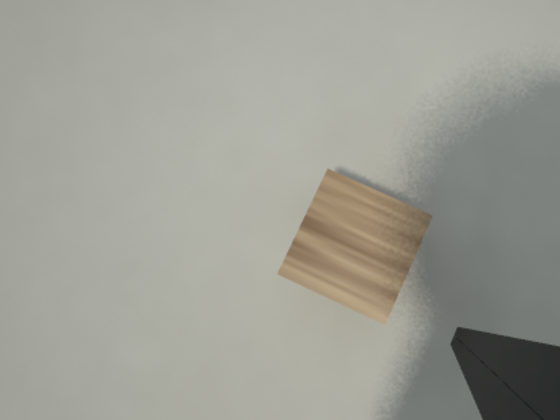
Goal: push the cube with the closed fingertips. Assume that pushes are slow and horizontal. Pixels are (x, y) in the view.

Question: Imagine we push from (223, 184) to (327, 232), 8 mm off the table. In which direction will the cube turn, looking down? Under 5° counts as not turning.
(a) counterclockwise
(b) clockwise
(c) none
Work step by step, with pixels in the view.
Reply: In the view, it goes mostly right.
The center of mass is at (357, 246).
The push's line passes through the center of mass.
Pushing right, through the center of mass, slides it with almost no turn.
Answer: c
